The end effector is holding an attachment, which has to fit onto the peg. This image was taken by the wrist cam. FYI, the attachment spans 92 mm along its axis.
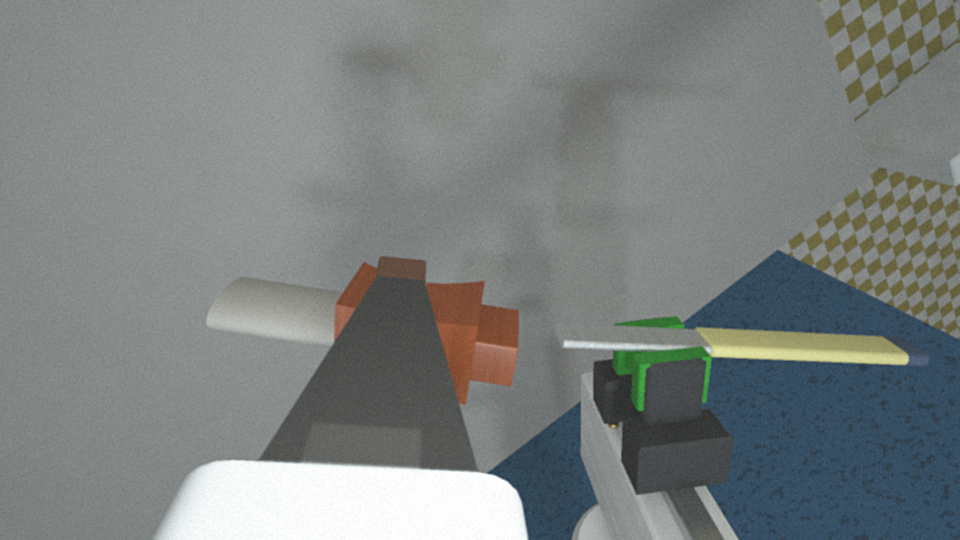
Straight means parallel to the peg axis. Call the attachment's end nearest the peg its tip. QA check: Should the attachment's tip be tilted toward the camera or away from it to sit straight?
The tip should be tilted 8° away from the camera.
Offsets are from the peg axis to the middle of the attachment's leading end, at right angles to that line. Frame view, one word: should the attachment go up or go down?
up
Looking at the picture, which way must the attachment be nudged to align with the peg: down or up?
Up
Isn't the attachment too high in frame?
No
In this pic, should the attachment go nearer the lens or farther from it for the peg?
Farther
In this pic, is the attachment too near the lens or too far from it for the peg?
Too near
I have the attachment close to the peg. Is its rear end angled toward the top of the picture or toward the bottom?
Top
